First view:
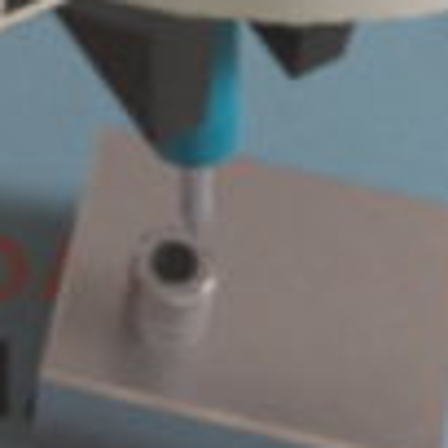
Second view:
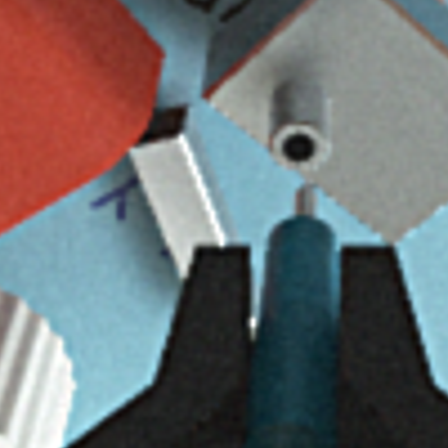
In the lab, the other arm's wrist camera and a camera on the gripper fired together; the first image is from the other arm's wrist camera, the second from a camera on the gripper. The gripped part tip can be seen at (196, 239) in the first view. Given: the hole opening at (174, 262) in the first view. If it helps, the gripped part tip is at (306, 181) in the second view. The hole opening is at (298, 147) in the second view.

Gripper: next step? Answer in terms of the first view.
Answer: Swing the gripped part's rear end 8 deg right and 6 deg closer to the camera, pivoting on its tip. Shift the gripped part 1.7 mm left. Then slide it straight in.
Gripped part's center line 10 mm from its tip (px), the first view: (194, 177)
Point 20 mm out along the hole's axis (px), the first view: (194, 161)
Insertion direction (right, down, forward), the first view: [0.04, 0.59, 0.81]
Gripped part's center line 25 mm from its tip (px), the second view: (300, 284)
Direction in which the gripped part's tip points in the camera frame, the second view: [0.02, -0.31, 0.95]
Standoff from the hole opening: 5.9 mm
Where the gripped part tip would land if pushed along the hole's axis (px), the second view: (306, 155)
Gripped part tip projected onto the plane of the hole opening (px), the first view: (190, 267)
